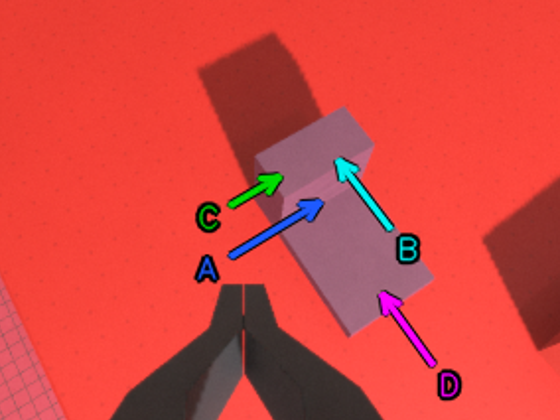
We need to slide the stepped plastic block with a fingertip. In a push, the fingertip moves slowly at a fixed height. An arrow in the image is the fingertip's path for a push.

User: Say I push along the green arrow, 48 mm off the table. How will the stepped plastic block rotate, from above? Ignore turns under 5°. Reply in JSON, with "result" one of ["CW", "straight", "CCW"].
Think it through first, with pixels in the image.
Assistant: The push goes from (231, 204) to (278, 177).
In the image, it goes mostly right.
The center of mass is at (325, 201). Projected to the push's height, it's at (331, 180).
The push's line passes above the center of mass.
Pushing right, above the center of mass, turns it clockwise.
Answer: {"result": "CW"}
